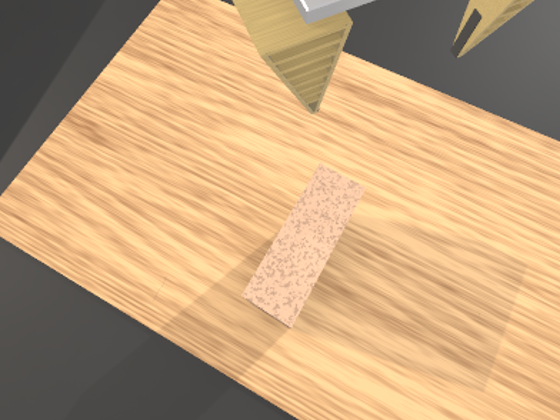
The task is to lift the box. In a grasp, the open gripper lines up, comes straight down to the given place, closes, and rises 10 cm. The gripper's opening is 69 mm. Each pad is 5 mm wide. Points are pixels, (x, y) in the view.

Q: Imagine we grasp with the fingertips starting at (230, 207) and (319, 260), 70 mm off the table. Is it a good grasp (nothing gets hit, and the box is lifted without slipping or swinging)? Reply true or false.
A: false
